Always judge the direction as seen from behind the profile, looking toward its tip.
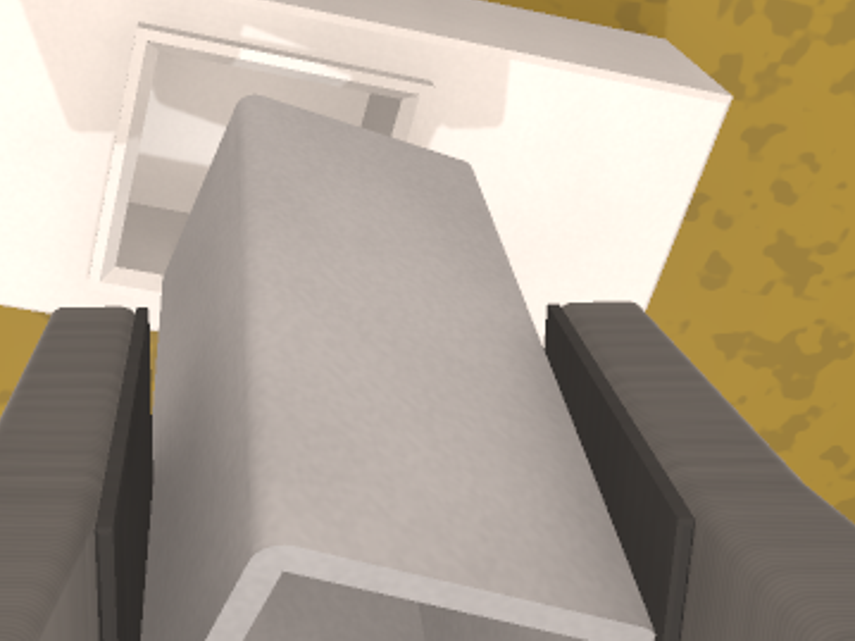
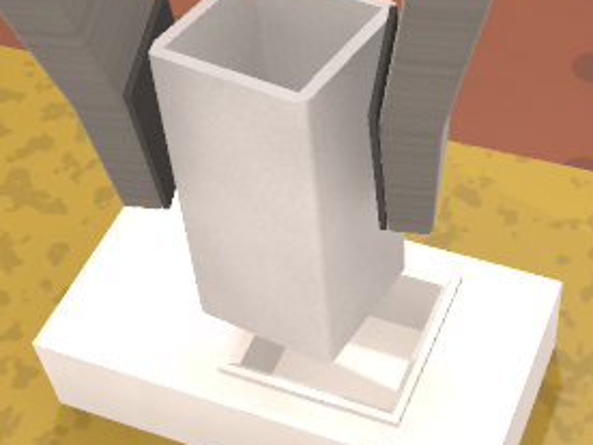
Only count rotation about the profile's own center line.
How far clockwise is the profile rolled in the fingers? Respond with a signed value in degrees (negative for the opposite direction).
21

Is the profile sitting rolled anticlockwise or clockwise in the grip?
clockwise
